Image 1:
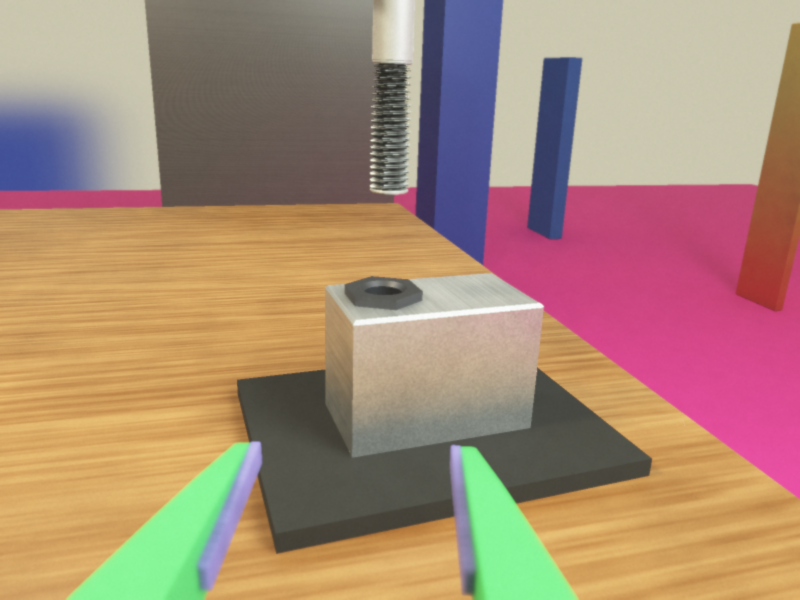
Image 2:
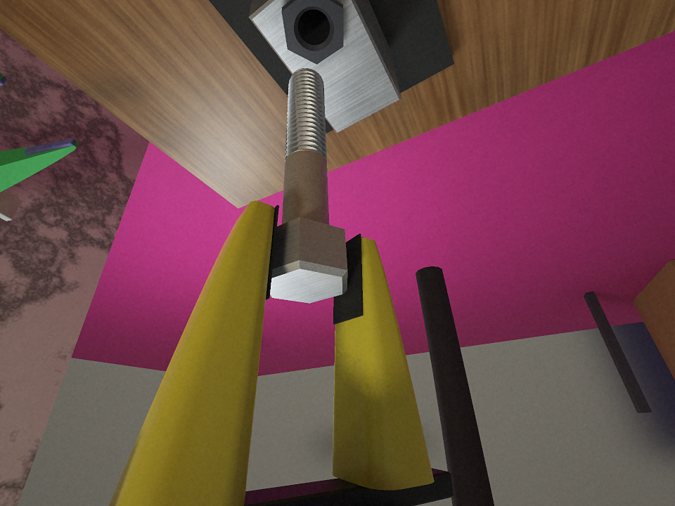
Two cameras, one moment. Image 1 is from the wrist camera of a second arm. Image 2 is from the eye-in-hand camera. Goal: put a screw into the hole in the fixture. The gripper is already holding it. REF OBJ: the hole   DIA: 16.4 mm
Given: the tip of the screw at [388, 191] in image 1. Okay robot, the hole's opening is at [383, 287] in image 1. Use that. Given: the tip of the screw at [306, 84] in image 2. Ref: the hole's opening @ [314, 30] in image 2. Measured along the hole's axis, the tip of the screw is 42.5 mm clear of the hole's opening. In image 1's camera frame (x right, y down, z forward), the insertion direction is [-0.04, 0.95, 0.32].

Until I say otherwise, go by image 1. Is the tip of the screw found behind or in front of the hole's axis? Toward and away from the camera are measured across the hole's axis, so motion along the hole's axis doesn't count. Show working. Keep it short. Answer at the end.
Image 1: tip at [388, 191], hole at [383, 287]
Image 2: tip at [306, 84], hole at [314, 30]
Let g be the gap along the axis, d the offset away from image 1's camera, and s the offset to the right in image 1
s ≈ 1.3 mm
In image 1 it looks 39.1 mm out along the axis: 0.95 g + 0.31 d = 39.1
In image 2 it looks -3.7 mm across the axis (right is positive): 0.96 d + 0.27 s = -3.7
Solving: g = 42.5 mm, d = -4.2 mm
=> In front
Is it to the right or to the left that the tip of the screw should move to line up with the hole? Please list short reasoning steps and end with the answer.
Tip at [388, 191], hole at [383, 287]
Gap along the axis ≈ 42.5 mm
Pushed straight in, it lands at [386, 290]
Its miss has a component of 3.0 px to the right
Scale that way ≈ 2.33 px/mm
Offset = 3.0 / 2.33 = 1.3 mm
=> Left
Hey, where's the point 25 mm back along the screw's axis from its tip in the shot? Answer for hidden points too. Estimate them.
[390, 127]
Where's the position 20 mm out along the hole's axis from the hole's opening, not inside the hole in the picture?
[384, 242]
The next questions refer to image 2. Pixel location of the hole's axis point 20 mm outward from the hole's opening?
[314, 51]
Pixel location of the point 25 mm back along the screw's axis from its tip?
[306, 121]
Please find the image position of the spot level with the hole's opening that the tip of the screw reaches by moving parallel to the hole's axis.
[306, 34]
